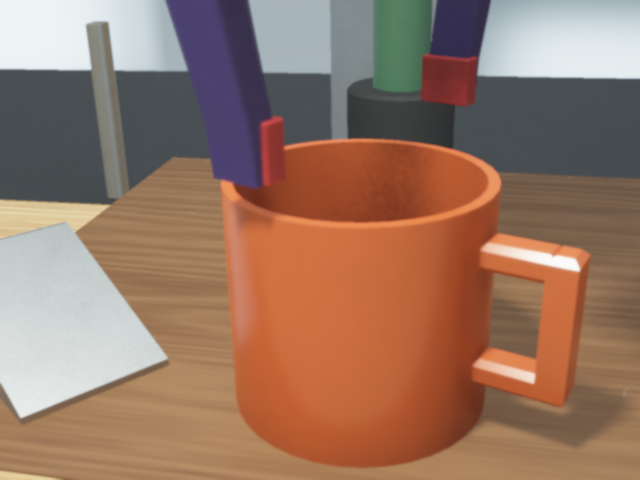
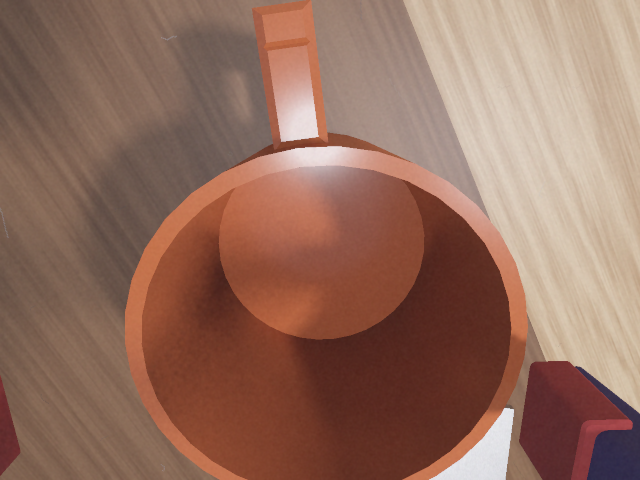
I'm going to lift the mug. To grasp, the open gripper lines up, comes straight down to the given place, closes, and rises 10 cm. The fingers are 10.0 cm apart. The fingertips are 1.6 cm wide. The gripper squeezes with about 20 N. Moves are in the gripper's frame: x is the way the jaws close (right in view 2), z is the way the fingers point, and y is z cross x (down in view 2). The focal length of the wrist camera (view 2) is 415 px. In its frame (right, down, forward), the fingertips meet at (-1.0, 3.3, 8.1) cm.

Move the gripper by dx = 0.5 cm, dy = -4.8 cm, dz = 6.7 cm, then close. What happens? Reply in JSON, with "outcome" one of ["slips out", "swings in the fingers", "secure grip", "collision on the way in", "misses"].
{"outcome": "secure grip"}

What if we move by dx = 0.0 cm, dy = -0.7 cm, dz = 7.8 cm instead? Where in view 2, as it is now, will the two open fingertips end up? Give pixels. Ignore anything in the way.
(155, 253) and (424, 249)

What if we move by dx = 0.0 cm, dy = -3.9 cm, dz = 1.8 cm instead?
(32, 199) and (504, 192)

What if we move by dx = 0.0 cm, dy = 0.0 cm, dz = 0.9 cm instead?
(42, 383) and (502, 375)
